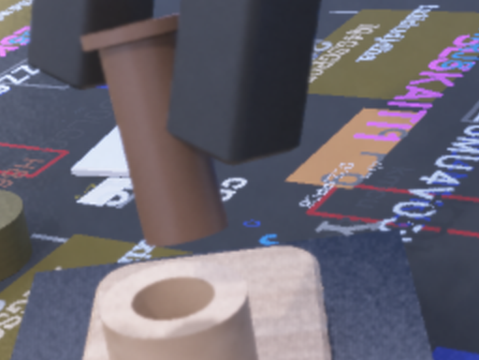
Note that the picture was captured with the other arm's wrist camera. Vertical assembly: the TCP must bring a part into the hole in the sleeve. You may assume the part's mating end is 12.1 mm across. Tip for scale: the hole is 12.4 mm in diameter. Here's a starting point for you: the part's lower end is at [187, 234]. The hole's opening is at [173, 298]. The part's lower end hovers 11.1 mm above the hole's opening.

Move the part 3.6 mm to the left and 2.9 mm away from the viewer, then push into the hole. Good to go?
Not yet. Tilt the part's top 4° to the right and 17° toward the viewer, pivoting on its tip. Then make that move, and slide it straight in.
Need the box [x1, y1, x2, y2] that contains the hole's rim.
[131, 276, 214, 320]
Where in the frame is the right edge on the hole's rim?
[214, 290]
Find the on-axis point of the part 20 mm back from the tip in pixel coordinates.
[154, 96]
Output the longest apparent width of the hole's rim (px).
85 px
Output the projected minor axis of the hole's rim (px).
42 px
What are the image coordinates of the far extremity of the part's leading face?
[186, 227]
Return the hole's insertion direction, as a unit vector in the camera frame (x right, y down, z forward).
[0.17, 0.94, 0.29]
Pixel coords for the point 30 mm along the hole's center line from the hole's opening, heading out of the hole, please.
[138, 108]
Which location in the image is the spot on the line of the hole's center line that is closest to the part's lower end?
[160, 229]
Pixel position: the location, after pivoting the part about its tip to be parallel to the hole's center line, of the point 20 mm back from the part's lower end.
[164, 103]
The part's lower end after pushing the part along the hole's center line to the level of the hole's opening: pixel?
[199, 303]
